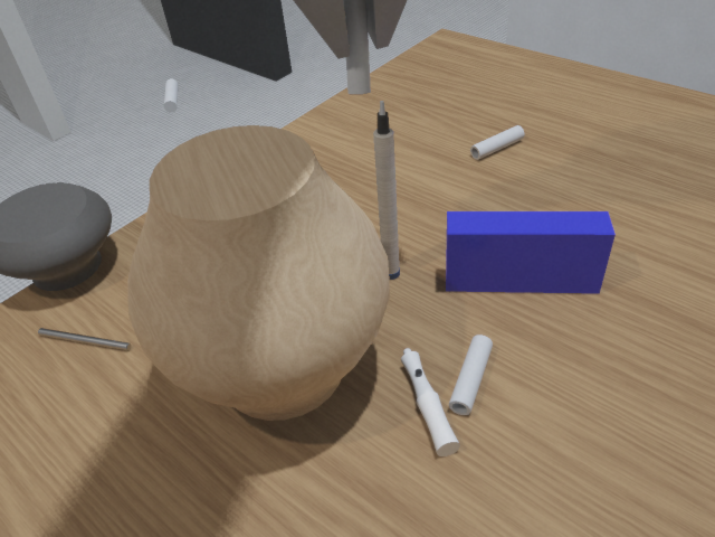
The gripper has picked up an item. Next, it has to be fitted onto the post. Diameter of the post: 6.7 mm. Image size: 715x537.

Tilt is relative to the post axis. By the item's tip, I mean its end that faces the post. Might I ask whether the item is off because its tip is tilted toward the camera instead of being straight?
Yes
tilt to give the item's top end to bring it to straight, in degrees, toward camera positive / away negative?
+21°
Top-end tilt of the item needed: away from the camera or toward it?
The top end needs tilting 21° toward the camera.
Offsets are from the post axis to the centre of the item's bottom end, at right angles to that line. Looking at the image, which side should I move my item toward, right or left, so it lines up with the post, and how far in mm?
Right, 11.4 mm
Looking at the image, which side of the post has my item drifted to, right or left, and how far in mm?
Left, 11.4 mm
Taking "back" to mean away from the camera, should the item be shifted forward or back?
forward
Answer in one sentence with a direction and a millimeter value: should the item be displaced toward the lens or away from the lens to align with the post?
It should be displaced 5.3 mm toward the lens.
